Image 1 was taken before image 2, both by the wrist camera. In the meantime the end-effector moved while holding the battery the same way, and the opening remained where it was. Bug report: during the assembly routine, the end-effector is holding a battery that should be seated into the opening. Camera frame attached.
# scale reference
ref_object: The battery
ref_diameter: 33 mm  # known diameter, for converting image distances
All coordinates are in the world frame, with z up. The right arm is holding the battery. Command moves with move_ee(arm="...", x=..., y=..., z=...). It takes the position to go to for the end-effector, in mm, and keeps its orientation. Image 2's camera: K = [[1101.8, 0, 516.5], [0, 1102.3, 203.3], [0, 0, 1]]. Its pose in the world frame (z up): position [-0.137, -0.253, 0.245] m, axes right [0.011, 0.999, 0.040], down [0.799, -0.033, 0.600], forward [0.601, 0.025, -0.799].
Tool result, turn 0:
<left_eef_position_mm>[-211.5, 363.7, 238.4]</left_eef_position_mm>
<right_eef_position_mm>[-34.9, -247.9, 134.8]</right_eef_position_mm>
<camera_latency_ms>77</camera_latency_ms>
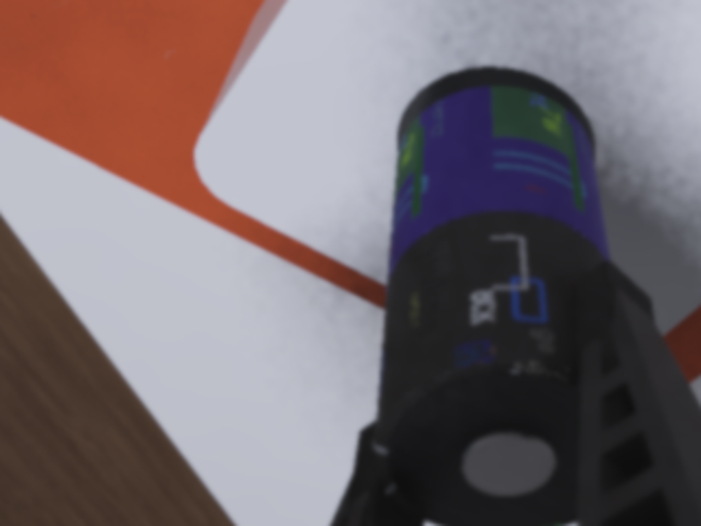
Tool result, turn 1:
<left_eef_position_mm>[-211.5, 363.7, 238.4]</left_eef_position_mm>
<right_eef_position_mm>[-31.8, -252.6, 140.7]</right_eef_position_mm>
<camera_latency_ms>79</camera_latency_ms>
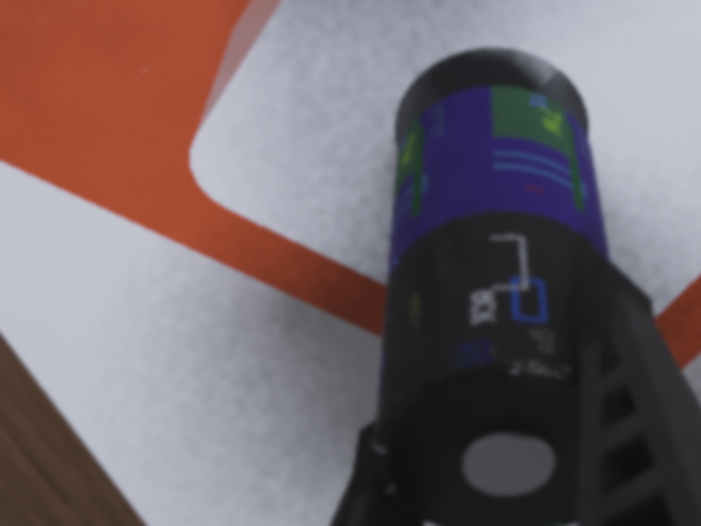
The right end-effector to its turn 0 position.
move_ee(arm="right", x=-34.9, y=-247.9, z=134.8)

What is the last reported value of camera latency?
79 ms
